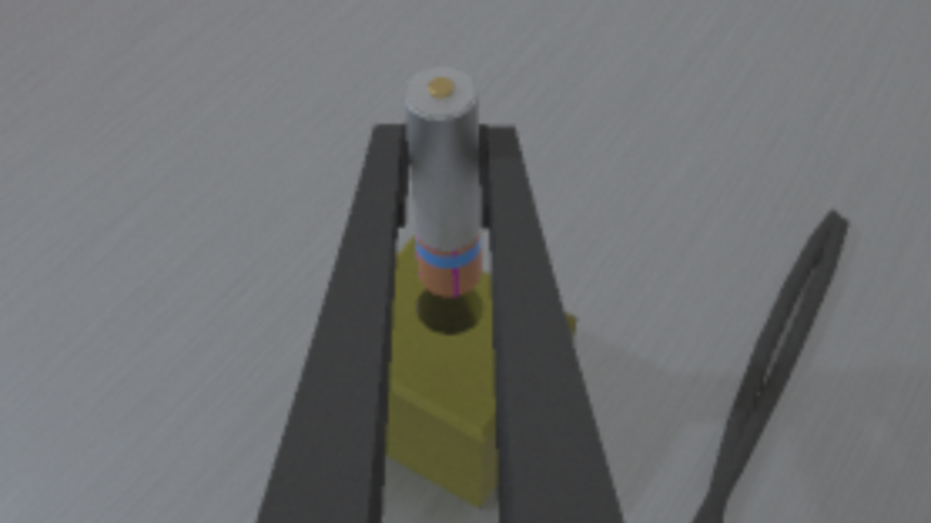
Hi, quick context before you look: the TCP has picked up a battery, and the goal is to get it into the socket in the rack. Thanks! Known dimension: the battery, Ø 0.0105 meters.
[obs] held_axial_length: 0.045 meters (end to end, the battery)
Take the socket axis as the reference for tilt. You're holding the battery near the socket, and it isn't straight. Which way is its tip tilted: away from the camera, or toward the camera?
away
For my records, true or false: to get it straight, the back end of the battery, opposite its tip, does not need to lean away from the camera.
False
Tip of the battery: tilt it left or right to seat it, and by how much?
Left by 2°
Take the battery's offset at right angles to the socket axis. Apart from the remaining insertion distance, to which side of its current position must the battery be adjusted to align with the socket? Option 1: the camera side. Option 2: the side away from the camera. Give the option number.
2
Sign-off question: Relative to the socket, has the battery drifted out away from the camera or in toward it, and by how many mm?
In toward the camera, 2.7 mm
